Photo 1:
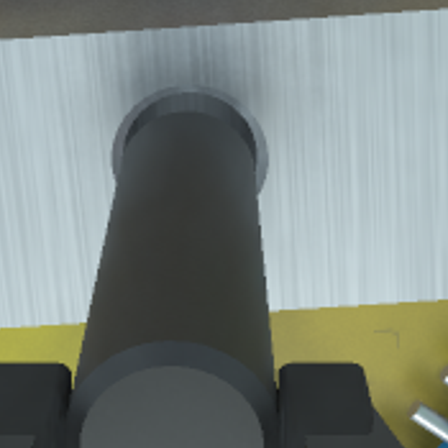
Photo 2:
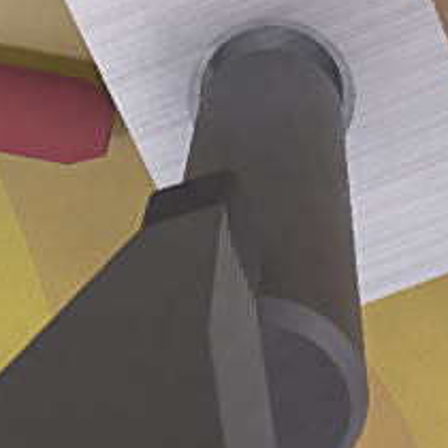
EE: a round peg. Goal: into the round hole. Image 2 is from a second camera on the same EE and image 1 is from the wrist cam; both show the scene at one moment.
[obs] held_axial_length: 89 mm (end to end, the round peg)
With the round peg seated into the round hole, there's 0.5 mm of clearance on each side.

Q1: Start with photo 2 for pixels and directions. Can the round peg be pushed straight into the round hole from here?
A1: Yes. It's lined up and straight, so push it straight in.
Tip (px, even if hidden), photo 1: [187, 172]
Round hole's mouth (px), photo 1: [189, 160]
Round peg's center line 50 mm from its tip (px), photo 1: [180, 294]
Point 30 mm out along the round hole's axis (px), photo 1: [186, 222]
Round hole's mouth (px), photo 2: [271, 98]
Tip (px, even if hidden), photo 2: [270, 114]
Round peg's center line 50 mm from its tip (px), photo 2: [262, 245]
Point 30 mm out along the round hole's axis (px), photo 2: [267, 164]
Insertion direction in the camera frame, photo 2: [0.00, -0.29, 0.96]
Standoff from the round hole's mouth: 6.9 mm
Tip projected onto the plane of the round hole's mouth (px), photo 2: [271, 100]
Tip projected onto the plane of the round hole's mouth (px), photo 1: [188, 159]
